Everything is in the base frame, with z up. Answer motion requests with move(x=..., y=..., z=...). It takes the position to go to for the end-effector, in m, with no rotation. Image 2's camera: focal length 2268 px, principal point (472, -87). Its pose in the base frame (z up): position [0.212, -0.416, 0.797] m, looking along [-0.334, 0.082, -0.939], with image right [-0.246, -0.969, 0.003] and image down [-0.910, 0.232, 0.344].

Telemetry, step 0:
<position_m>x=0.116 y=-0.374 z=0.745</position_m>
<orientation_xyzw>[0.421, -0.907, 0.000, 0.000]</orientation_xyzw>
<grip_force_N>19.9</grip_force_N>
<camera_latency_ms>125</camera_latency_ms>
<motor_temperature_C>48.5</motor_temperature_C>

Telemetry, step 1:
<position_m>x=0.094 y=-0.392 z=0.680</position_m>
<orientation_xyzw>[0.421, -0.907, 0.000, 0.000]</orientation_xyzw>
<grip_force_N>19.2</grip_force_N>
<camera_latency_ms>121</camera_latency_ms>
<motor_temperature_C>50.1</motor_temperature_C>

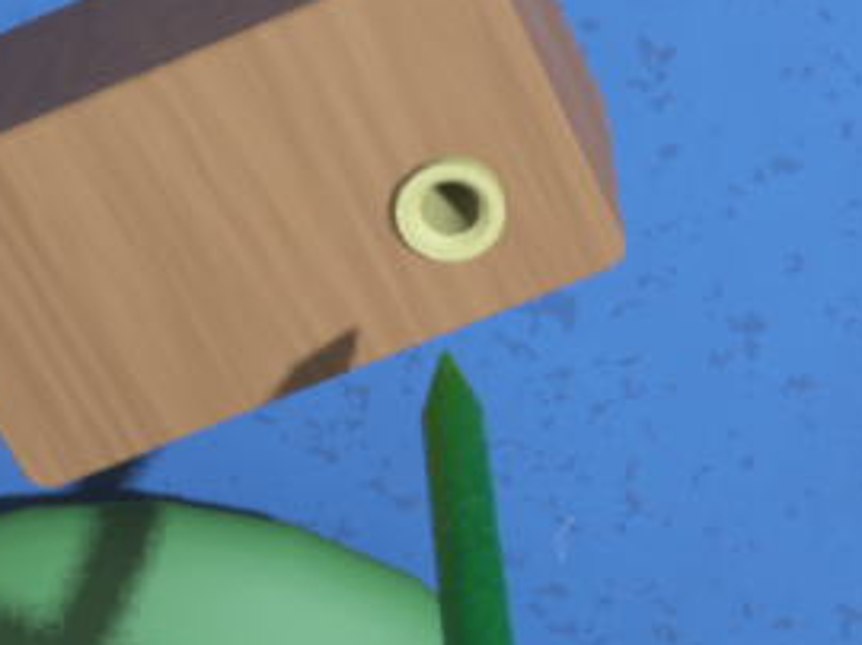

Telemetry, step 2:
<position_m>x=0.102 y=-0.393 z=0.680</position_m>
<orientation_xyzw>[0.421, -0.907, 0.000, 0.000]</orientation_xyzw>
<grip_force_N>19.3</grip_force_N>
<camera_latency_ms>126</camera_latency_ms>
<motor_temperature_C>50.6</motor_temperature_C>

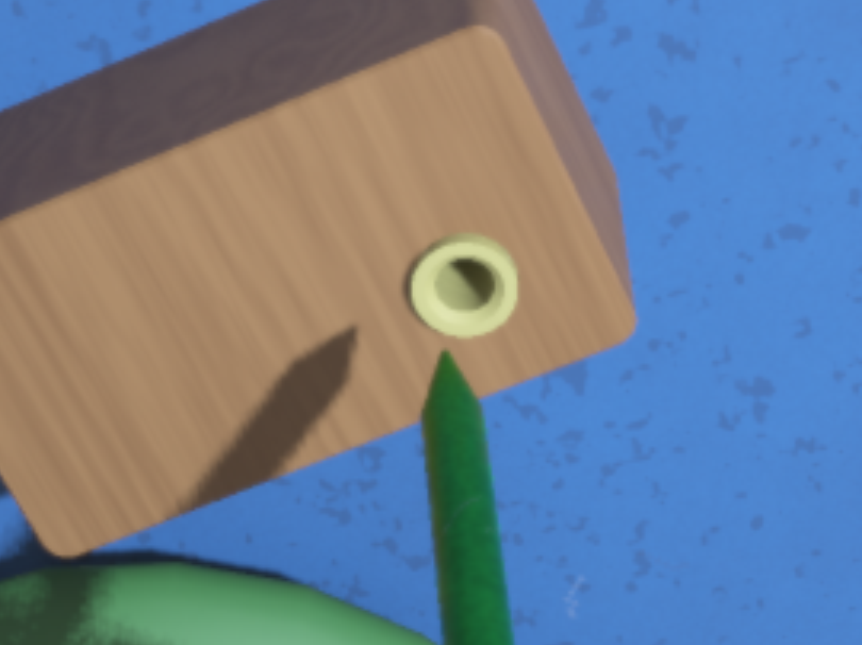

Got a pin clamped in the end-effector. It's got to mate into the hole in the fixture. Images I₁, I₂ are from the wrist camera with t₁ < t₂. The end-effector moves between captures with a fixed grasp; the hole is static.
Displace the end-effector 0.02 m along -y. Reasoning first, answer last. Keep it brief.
Now at x=0.102 y=-0.393 z=0.680
Move by x=0.000 y=-0.020 z=0.000
x: 0.102 + 0.000 = 0.102
y: -0.393 - 0.020 = -0.413
z: 0.680 + 0.000 = 0.680
Answer: move(x=0.102, y=-0.413, z=0.680)
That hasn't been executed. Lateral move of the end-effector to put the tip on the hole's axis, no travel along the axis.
move(x=0.099, y=-0.394, z=0.680)
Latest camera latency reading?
126 ms
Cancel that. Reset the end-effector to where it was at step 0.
move(x=0.116, y=-0.374, z=0.745)
